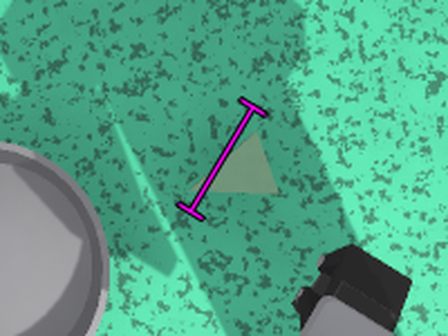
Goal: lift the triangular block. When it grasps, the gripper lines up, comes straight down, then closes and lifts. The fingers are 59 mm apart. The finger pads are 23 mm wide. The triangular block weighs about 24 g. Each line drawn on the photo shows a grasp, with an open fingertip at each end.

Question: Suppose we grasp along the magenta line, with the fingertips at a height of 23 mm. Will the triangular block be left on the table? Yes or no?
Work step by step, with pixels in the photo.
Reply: Open fingertips: (190, 211) and (253, 107)
Way in: clear.
The fingers overlap it by 19 mm from their tips.
Width at the pads: 40 mm
Once gripped, the pads press on it head-on.
Weight: about 24 g
Center of mass: (240, 171), 9 mm horizontally from the middle of where it's gripped
The pads can hold that.
Answer: No
